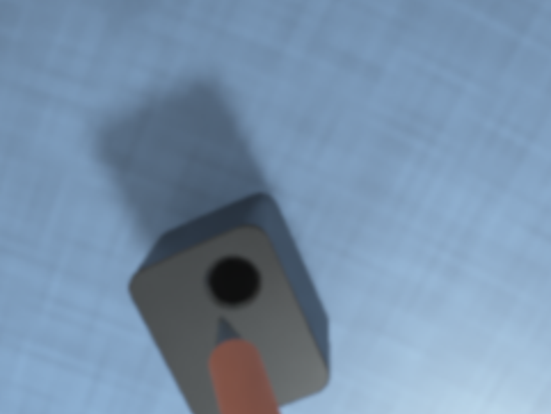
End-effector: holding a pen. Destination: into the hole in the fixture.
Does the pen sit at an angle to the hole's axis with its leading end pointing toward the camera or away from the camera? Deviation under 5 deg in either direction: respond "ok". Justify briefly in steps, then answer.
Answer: Leading end at (221, 317)
30 mm back along its center line: (240, 380)
If it were straight, that would be at (206, 363)
The difference has a component of 7.9 px away from the camera
At about 4.76 px/mm, that's 7.9 / 4.76 = 1.7 mm
Its tail end leans asin(1.7 / 30) = 3° that way, so its leading end points toward the camera
Answer: ok
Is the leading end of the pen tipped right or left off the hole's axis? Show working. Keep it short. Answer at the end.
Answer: Leading end at (221, 317)
30 mm back along its center line: (240, 380)
If it were straight, that would be at (206, 363)
The difference has a component of 37.3 px right
At about 5.15 px/mm, that's 37.3 / 5.15 = 7.2 mm
Its tail end leans asin(7.2 / 30) = 14° that way, so its leading end points left
Answer: left
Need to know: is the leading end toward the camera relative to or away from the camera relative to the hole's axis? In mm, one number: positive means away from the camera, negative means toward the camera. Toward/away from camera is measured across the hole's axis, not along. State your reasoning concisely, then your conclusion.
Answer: Leading end at (221, 317), hole at (232, 282)
Gap along the axis ≈ 33.4 mm
Pushed straight in, it lands at (234, 279)
Its miss has a component of 3.9 px toward the camera
Scale that way ≈ 3.75 px/mm
Offset = 3.9 / 3.75 = 1.0 mm
Answer: -1.0
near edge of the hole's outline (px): (240, 260)
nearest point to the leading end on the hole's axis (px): (219, 322)
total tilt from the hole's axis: 14 deg
